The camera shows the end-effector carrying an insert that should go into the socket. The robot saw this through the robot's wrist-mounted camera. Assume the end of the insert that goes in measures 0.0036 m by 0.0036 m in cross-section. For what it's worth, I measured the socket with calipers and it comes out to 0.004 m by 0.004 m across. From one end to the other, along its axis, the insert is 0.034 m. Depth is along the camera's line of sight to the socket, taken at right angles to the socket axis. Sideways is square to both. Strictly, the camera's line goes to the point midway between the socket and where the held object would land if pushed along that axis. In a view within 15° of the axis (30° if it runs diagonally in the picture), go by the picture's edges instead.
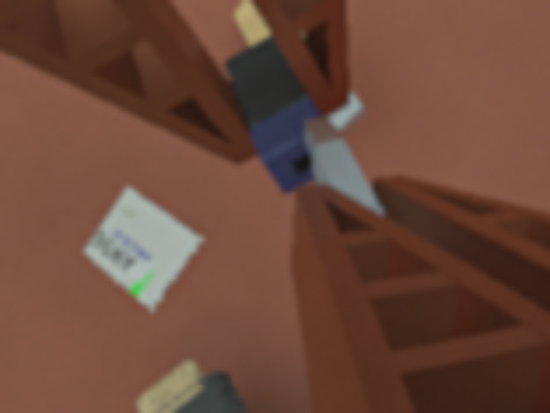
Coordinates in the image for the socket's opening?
(304, 163)

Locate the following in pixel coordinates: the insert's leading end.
(315, 126)

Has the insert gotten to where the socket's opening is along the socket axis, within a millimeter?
Yes

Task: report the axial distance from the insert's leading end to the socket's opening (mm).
0.1 mm

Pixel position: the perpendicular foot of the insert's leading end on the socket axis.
(304, 164)

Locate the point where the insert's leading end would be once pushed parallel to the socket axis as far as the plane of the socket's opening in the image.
(315, 126)

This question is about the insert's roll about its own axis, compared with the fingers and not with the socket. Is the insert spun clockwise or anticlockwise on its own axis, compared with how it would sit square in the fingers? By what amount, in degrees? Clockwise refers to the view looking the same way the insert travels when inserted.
Can't tell exactly from this view: somewhere between 37 deg clockwise and 20 deg anticlockwise. I'd look again from closer, or from another side.

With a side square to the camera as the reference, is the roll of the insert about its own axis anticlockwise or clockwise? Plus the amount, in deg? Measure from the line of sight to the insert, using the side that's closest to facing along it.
Can't tell exactly from this view: somewhere between 50 deg clockwise and 7 deg anticlockwise. I'd look again from closer, or from another side.

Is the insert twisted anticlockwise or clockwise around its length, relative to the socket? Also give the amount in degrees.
Unclear from this view: probably between 38 deg clockwise and 19 deg anticlockwise. I'd look again from closer, or from another side.

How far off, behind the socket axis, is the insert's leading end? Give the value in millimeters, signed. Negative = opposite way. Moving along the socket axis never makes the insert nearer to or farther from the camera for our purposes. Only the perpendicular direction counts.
-7.0

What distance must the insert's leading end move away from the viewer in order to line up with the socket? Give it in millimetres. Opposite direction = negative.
7.0

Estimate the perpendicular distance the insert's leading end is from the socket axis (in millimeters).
8.0 mm
